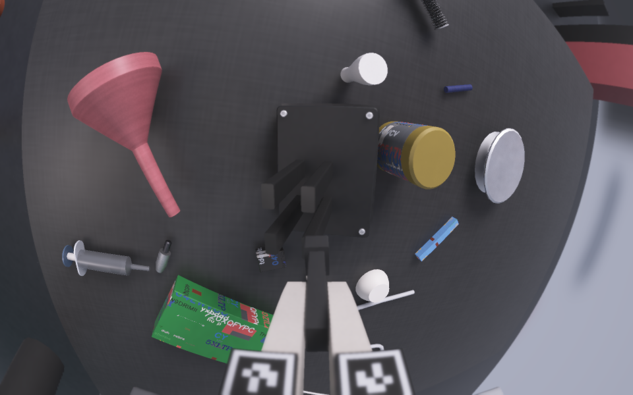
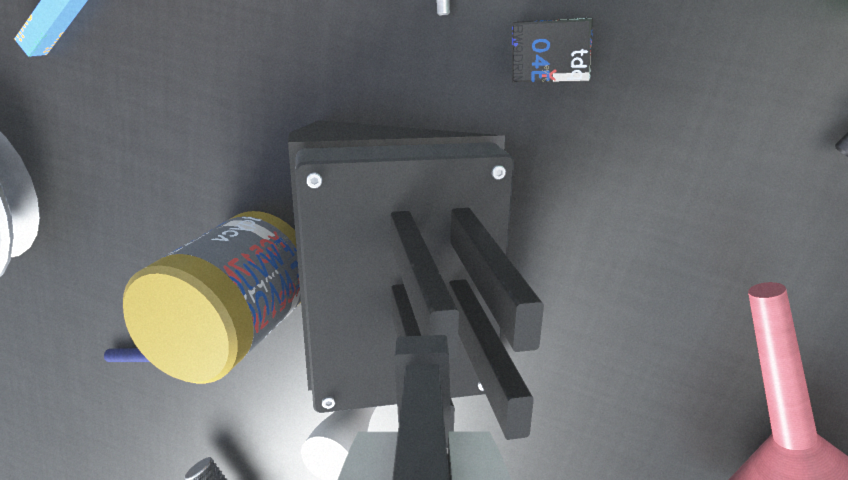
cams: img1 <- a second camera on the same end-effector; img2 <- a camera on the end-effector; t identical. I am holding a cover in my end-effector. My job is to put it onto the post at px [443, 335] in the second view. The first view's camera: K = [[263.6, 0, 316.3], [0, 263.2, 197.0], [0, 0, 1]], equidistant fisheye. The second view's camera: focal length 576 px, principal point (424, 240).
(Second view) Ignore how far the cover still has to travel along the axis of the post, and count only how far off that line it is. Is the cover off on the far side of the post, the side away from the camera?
Yes
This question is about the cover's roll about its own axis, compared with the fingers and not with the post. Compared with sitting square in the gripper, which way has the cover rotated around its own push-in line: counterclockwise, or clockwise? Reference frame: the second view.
It has rotated counterclockwise, by 2 degrees.
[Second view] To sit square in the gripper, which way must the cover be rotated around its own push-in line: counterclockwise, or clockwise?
It must be rotated clockwise, by 2 degrees.
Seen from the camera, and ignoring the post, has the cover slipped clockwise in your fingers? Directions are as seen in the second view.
No
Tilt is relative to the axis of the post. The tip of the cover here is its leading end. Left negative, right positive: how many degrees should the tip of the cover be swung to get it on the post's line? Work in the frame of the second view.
-8°
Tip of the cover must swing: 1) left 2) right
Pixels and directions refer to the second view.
1
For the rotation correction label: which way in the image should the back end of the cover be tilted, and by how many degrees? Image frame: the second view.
Right, 8°
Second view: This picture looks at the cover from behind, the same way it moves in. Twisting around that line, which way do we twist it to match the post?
Clockwise.
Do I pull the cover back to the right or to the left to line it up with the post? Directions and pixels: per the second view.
right
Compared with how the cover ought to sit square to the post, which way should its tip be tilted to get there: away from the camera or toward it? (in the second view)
Toward it
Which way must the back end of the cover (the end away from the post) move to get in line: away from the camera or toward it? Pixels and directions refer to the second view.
Away from the camera
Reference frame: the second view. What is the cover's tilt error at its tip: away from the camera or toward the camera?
The tip is off by 11° away from the camera.
